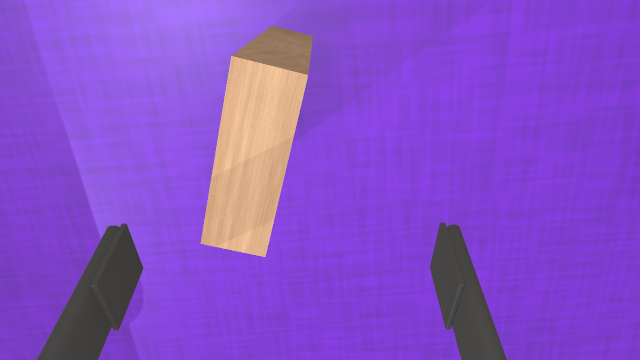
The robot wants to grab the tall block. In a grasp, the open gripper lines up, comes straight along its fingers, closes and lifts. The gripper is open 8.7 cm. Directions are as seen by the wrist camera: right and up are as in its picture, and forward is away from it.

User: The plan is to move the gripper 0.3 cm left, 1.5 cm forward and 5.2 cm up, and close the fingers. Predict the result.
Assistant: It's held firmly, and lifts cleanly.
